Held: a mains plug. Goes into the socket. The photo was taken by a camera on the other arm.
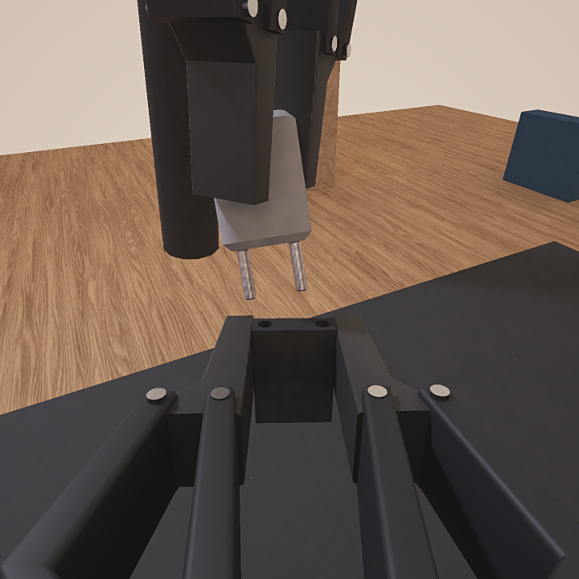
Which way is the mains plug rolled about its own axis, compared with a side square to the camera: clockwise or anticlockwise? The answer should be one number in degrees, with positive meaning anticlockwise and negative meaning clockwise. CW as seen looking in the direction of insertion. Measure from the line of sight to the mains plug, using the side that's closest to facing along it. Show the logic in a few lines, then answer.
Across its leading end, its midline runs from [245, 300] to [307, 289]
Square to the camera, that would run from [245, 299] to [307, 289]
So it's rolled about 1° anticlockwise
Final answer: 1
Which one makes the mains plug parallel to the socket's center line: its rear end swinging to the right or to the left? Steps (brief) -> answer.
Leading end at [276, 294]
30 mm back along its center line: [263, 212]
If it were straight, that would be at [275, 213]
The difference has a component of 13.1 px to the left
At about 2.89 px/mm, that's 13.1 / 2.89 = 4.5 mm
Its rear end leans asin(4.5 / 30) = 9° that way, so its leading end points to the right
Final answer: right
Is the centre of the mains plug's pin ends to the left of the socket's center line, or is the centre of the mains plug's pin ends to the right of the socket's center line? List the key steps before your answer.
Leading end at [276, 294], socket at [293, 323]
Gap along the axis ≈ 2.7 mm
Pushed straight in, it lands at [276, 301]
Its miss has a component of 17.3 px to the left
Scale that way ≈ 2.87 px/mm
Offset = 17.3 / 2.87 = 6.0 mm
Final answer: left
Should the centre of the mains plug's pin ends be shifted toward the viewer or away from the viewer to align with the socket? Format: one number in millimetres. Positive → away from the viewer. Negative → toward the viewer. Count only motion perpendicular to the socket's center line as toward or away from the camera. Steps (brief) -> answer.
Leading end at [276, 294], socket at [293, 323]
Gap along the axis ≈ 2.7 mm
Pushed straight in, it lands at [276, 301]
Its miss has a component of 22.6 px away from the viewer
Scale that way ≈ 1.29 px/mm
Offset = 22.6 / 1.29 = 17.5 mm
Final answer: -17.5
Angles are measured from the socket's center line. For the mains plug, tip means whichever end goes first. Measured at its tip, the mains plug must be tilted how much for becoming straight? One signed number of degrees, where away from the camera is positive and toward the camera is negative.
+16°
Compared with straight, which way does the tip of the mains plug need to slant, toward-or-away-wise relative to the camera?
Away from the camera
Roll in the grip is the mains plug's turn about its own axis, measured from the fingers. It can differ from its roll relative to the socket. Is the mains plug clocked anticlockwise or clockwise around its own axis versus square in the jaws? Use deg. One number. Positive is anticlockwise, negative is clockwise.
32
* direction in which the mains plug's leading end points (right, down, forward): [0.15, 0.98, 0.14]
